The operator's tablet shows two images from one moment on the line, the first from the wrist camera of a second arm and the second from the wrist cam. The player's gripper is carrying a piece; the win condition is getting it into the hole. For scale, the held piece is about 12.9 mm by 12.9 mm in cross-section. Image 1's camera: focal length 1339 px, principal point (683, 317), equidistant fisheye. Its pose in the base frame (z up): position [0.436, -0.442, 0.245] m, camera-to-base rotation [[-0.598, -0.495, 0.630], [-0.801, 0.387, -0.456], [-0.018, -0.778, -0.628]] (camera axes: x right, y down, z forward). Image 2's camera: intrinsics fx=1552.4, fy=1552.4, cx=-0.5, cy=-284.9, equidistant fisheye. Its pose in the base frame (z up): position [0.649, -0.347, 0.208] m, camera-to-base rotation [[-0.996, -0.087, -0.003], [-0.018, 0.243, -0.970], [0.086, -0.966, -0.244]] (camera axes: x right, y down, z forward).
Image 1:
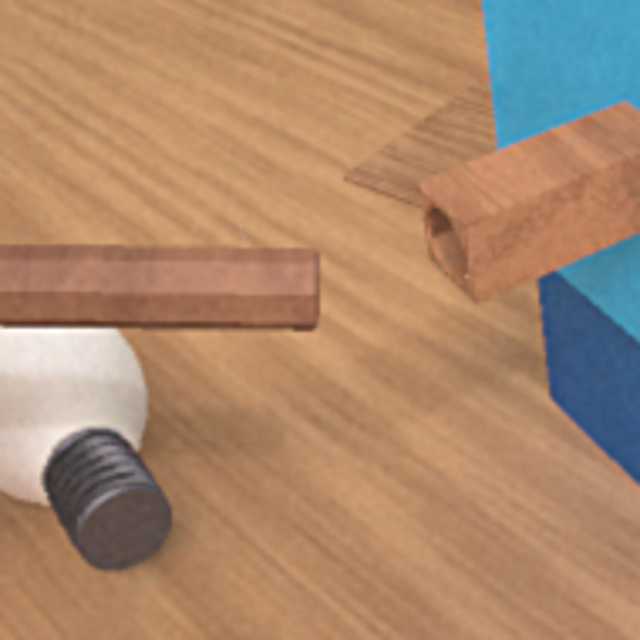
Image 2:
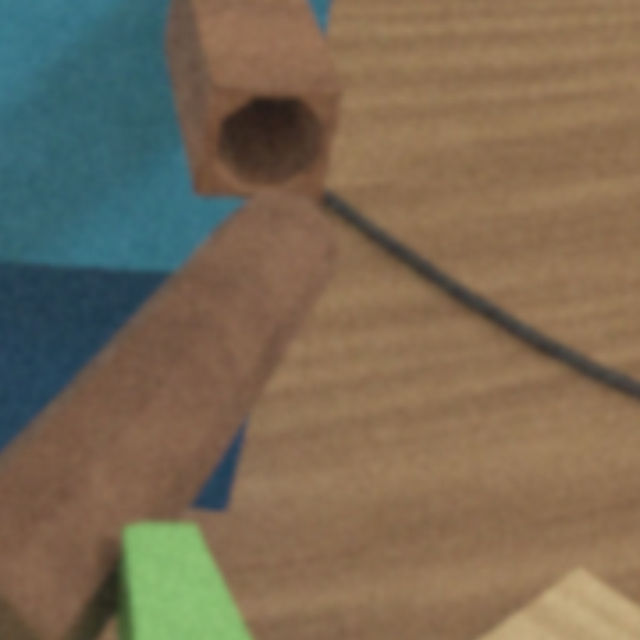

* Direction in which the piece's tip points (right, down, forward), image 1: [0.95, 0.01, 0.30]
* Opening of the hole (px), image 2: (269, 144)
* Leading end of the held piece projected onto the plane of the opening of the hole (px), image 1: (439, 237)
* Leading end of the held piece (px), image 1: (318, 289)
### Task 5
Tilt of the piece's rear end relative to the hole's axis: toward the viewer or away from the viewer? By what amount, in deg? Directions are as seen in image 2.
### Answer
Toward, 21.4°
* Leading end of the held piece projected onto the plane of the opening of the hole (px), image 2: (252, 143)
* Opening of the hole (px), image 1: (445, 244)
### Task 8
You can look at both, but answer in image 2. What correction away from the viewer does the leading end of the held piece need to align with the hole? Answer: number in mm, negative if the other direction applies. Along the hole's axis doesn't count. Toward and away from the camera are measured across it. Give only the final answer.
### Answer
0.9
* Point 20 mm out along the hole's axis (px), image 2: (294, 229)
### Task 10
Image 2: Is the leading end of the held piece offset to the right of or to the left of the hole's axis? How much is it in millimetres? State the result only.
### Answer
Left, 2.0 mm
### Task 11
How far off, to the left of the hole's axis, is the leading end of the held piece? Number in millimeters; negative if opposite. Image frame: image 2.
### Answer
2.0
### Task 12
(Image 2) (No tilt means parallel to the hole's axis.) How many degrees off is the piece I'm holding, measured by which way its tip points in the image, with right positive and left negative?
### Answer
16.7°
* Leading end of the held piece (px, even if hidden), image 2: (280, 245)
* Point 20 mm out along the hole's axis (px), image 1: (342, 288)
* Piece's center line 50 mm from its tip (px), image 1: (26, 286)
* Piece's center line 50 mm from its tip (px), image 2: (147, 419)
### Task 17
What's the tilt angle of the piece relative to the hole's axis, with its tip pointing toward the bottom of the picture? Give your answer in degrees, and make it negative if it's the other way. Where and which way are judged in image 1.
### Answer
24.2
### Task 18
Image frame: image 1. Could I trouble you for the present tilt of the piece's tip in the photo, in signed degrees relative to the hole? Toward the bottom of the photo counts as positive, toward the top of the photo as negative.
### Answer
+24.2°
